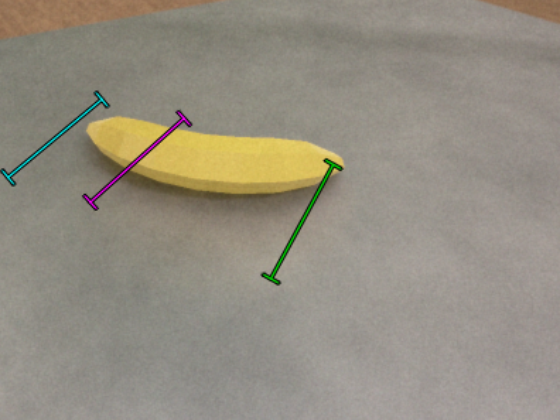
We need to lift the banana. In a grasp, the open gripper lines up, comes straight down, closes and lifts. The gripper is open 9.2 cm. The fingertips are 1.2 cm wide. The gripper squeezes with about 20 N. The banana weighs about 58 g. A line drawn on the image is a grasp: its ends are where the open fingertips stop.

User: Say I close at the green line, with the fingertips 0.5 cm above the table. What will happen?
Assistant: A finger hits the banana on the way in.
